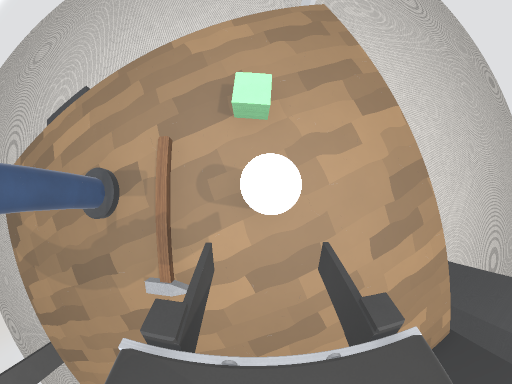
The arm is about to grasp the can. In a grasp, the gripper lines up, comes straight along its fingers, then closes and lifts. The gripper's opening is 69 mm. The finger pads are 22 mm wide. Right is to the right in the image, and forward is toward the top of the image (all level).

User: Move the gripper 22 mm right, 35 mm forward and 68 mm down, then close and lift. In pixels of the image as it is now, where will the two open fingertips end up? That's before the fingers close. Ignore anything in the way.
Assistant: [248, 202] and [319, 203]

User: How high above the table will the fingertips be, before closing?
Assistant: 113 mm

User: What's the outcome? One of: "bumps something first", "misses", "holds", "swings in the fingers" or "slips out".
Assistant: bumps something first

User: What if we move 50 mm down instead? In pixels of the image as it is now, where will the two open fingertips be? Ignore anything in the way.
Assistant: [223, 243] and [302, 243]

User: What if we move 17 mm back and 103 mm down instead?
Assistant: [230, 249] and [291, 249]

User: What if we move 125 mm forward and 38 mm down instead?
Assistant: [224, 100] and [301, 102]

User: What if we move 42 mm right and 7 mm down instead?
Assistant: [278, 254] and [369, 249]
